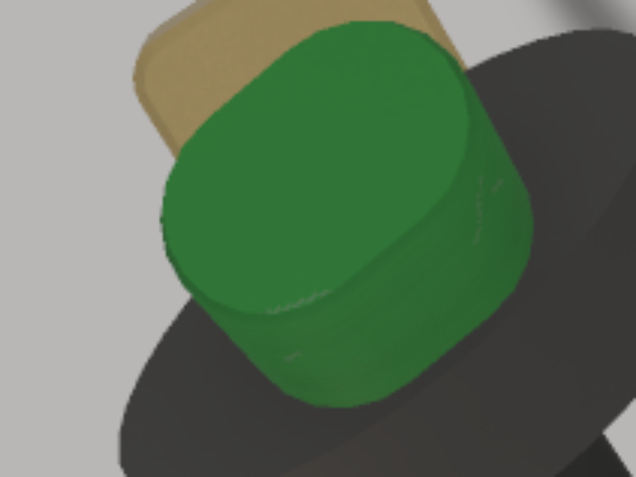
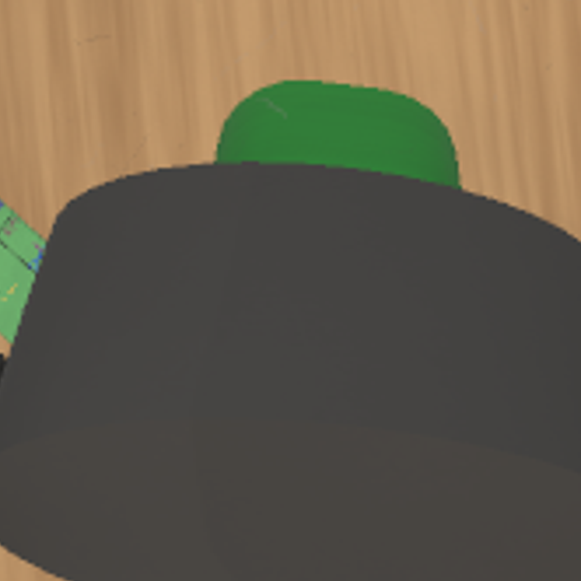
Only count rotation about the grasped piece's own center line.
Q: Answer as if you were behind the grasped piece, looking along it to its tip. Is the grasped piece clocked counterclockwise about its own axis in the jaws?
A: No

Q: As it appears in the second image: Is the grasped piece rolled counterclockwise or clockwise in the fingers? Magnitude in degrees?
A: Clockwise, 8°
